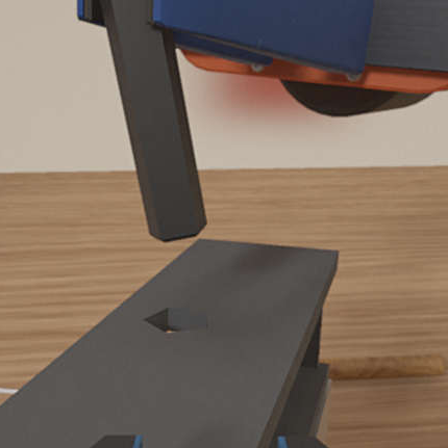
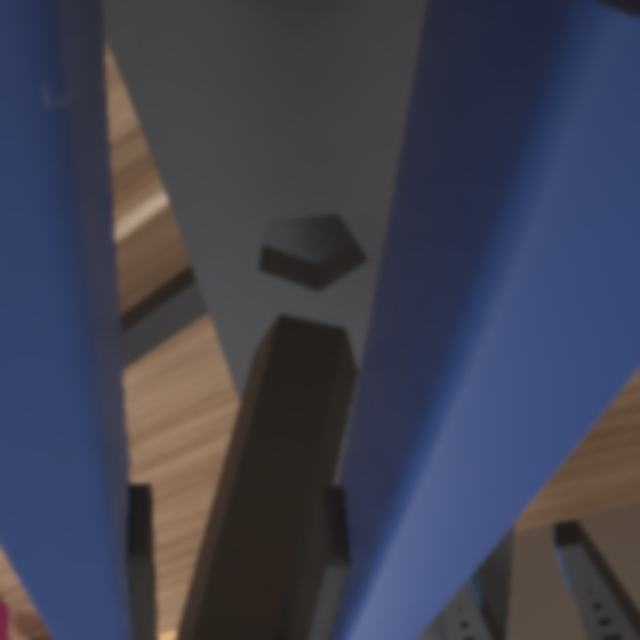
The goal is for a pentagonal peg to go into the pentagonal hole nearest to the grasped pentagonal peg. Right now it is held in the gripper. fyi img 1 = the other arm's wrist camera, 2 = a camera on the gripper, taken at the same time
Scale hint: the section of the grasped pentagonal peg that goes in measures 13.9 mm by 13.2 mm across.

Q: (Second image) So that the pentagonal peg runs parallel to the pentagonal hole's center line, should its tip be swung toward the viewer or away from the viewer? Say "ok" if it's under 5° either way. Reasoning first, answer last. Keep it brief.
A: If it were straight, the pentagonal peg would be seen about 47° from end-on
It's seen about 50° from end-on
Its tail end leans 50 - 47 = 3° away from the viewer, so its tip points toward the viewer
=> ok
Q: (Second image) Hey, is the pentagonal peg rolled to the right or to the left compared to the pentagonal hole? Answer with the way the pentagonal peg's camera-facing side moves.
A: right
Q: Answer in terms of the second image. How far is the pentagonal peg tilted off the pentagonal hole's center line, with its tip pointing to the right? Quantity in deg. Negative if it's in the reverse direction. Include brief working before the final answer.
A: Tip at (309, 344)
30 mm back along its center line: (262, 532)
If it were straight, that would be at (310, 531)
The difference has a component of 47.6 px to the left
At about 8.58 px/mm, that's 47.6 / 8.58 = 5.5 mm
Its tail end leans asin(5.5 / 30) = 11° that way, so its tip points to the right
=> 11
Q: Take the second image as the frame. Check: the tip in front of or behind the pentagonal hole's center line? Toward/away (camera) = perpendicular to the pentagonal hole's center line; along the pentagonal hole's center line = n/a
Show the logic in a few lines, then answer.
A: The second image: tip at (309, 344), pentagonal hole at (310, 251)
The first image: tip at (179, 235), pentagonal hole at (178, 319)
Let g be the gap along the axis, d the offset away from the second image's camera, and s the offset to the right in the second image
s ≈ -0.2 mm
In the second image it looks 12.5 mm out along the axis: 0.66 g + 0.75 d = 12.5
In the first image it looks 19.6 mm out along the axis: 0.93 g - 0.33 d - 0.18 s = 19.6
Solving: g = 20.5 mm, d = -1.4 mm
=> in front
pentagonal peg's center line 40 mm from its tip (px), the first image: (144, 54)
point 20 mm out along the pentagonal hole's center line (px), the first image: (177, 239)
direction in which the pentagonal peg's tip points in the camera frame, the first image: [0.18, 0.93, 0.32]
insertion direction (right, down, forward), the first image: [-0.01, 0.93, 0.37]
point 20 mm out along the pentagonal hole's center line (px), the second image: (311, 349)
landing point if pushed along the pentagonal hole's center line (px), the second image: (308, 244)
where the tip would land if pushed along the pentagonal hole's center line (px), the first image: (180, 317)
